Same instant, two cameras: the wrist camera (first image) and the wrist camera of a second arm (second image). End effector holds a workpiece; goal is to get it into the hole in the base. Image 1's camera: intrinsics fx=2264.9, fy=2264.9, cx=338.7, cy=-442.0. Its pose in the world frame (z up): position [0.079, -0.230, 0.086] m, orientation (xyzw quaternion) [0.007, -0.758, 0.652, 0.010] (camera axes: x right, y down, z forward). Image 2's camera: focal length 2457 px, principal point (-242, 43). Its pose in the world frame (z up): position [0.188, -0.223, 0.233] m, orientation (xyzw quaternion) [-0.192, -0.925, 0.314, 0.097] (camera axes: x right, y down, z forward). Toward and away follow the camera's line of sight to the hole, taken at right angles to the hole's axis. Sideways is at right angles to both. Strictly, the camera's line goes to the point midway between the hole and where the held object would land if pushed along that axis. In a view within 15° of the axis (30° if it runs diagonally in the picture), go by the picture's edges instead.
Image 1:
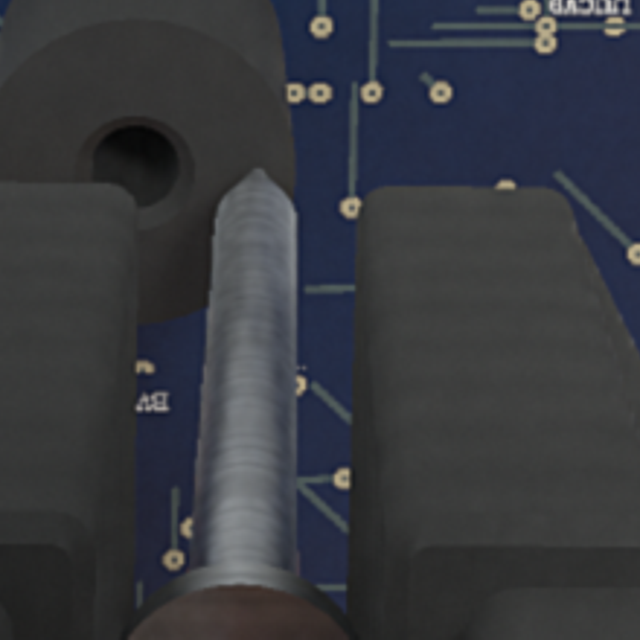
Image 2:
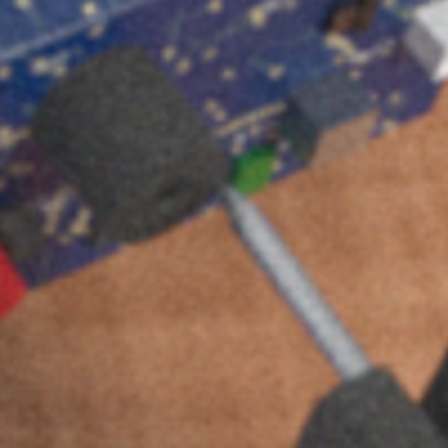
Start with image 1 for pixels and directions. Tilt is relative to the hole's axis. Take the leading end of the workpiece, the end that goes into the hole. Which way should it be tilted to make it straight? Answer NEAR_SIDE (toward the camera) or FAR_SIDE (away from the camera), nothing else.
NEAR_SIDE
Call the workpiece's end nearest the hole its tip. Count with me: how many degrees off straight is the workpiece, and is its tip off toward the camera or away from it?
1.5 degrees, away from the camera.
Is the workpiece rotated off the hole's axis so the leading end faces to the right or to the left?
right
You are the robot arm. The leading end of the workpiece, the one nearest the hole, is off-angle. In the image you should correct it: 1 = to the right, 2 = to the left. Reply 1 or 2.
2
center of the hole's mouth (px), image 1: (134, 173)
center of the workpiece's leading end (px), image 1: (257, 173)
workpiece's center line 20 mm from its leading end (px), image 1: (249, 402)
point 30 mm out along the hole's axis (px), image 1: (113, 591)
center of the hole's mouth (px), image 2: (168, 197)
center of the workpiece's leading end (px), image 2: (215, 178)
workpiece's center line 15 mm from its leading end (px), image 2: (303, 299)
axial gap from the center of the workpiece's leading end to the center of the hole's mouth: 0.2 mm
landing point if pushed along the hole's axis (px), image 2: (214, 177)
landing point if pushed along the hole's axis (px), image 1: (257, 171)
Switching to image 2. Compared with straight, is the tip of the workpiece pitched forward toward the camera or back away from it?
The tip is pitched back away from the camera.
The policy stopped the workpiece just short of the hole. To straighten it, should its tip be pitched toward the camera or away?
Its tip should be pitched toward the camera.
